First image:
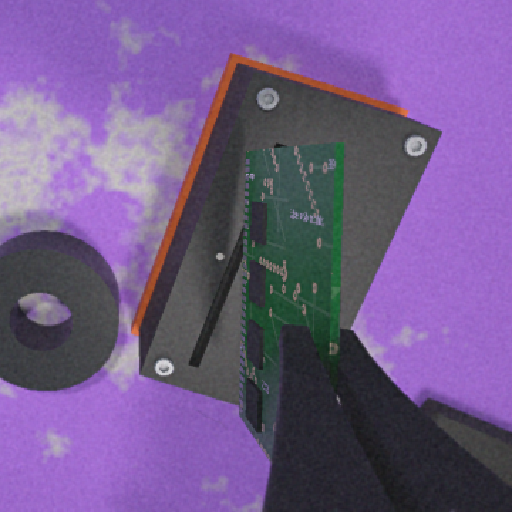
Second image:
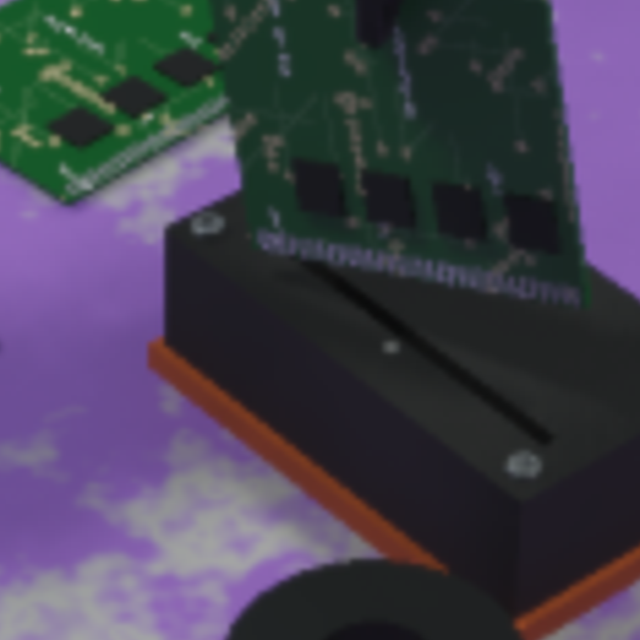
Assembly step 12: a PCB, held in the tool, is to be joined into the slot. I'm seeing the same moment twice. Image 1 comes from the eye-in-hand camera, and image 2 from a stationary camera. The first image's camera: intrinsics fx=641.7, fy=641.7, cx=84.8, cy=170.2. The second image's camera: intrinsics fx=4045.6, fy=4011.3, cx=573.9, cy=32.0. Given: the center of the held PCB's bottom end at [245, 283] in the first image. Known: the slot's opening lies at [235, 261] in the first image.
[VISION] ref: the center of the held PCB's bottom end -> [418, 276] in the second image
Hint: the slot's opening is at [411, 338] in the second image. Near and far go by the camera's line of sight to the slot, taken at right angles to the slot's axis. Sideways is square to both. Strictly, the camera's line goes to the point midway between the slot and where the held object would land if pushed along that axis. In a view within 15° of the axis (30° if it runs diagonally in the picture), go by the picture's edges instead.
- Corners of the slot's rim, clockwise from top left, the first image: [276, 142], [288, 146], [198, 368], [187, 364]
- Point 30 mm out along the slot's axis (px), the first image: [256, 311]
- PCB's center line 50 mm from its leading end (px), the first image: [321, 334]
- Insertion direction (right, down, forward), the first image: [0.07, -0.25, 0.97]
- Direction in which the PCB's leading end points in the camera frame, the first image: [-0.02, 0.00, 1.00]
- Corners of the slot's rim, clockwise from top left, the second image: [273, 243], [288, 236], [557, 438], [543, 446]
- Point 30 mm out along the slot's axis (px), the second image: [417, 197]
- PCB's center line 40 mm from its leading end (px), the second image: [384, 60]
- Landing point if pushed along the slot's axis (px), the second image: [415, 338]
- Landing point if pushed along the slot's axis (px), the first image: [236, 262]
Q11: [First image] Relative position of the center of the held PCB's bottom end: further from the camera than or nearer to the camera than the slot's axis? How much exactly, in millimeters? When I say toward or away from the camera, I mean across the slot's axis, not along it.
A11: Further, 1 mm
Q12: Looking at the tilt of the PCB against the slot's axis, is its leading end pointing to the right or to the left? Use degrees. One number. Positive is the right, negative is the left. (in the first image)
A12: -10
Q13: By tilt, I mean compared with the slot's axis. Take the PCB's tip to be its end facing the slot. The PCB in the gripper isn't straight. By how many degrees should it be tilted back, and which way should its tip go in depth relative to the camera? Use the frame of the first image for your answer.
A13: 11°, tip toward the camera
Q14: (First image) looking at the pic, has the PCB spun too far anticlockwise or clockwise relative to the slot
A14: anticlockwise
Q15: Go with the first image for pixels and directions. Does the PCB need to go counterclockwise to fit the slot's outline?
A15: No
